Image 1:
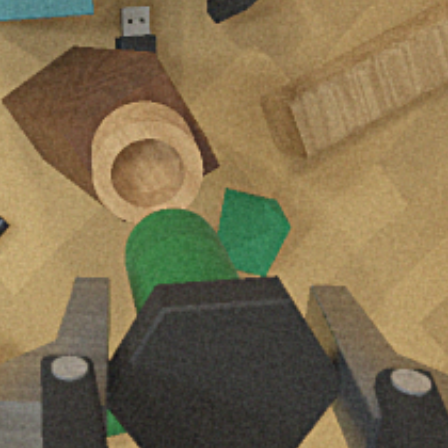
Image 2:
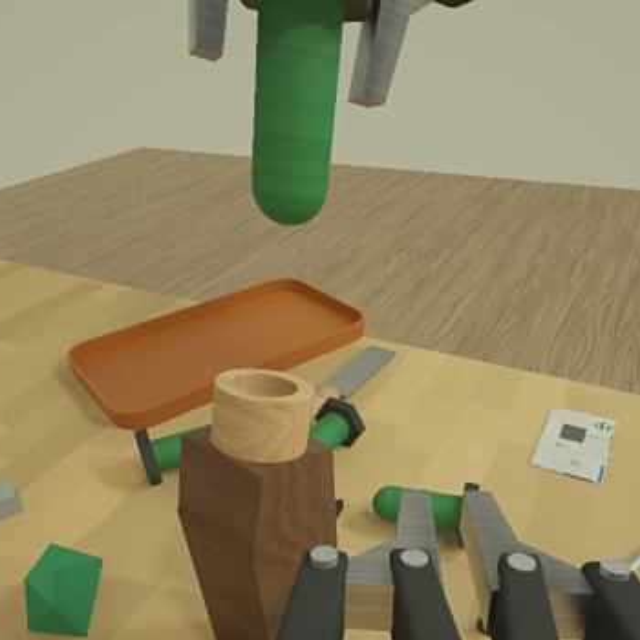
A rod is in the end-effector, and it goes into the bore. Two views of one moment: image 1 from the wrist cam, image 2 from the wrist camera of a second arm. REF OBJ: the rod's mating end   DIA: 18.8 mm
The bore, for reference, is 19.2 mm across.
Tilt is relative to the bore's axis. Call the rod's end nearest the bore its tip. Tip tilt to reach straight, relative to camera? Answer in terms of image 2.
2° toward the camera.
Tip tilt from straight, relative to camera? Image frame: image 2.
2° away from the camera.
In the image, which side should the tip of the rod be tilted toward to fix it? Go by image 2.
Left
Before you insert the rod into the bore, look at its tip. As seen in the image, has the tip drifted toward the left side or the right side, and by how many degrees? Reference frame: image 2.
The right side, 3 degrees
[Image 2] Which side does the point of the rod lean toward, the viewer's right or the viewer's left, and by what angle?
The viewer's right, 3°
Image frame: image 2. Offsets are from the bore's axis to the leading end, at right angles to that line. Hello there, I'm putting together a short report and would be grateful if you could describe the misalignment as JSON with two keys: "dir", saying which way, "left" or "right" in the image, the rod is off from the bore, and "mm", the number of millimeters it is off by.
{"dir": "right", "mm": 1.0}
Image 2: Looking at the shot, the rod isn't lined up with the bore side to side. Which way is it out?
Right
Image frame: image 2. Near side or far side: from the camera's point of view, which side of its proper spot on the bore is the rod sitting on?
Near side
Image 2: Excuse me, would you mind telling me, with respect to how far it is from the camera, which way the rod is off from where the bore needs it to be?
Too near the camera
